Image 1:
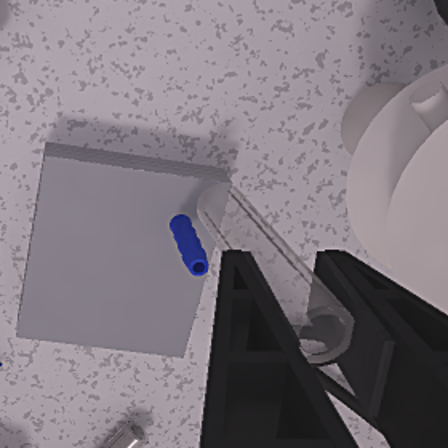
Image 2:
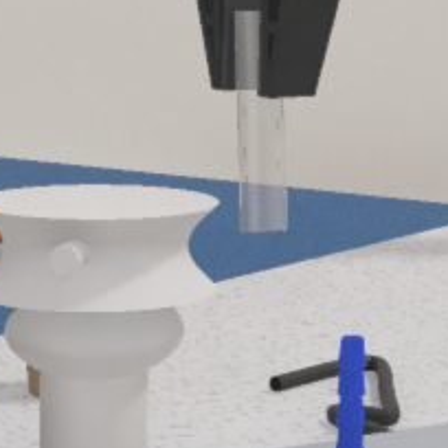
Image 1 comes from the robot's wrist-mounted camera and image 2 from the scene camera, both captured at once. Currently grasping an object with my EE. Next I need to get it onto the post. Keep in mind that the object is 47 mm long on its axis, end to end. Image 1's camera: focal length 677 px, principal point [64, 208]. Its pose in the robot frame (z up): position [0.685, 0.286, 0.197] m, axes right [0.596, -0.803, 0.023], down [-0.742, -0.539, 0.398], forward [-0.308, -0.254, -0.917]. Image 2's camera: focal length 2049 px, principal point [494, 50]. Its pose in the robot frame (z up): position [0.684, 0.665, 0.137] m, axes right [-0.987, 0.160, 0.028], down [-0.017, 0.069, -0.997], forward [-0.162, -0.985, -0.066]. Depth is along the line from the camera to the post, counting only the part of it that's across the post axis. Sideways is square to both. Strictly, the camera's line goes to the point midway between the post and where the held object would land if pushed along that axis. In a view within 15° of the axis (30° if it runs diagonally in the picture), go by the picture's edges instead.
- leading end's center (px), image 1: [219, 205]
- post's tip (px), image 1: [198, 267]
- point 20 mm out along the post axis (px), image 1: [216, 308]
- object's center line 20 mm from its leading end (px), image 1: [254, 248]
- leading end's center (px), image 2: [263, 230]
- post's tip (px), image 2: [352, 337]
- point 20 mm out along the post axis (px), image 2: [354, 250]
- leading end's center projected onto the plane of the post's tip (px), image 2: [261, 357]
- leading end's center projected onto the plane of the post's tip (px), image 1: [193, 160]
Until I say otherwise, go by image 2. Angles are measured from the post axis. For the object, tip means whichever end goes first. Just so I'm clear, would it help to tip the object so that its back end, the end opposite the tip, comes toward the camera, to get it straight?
Yes
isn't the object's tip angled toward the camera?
yes
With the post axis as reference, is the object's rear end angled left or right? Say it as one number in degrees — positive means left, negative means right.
3
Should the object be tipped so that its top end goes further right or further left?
right
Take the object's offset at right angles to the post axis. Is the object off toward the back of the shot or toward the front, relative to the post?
Toward the front
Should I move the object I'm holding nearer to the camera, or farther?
I should move it farther.
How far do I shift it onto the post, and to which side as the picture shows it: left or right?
20.1 mm to the right
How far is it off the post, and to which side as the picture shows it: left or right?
20.1 mm to the left
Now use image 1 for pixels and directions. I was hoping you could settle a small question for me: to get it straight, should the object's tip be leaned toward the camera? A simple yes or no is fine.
No
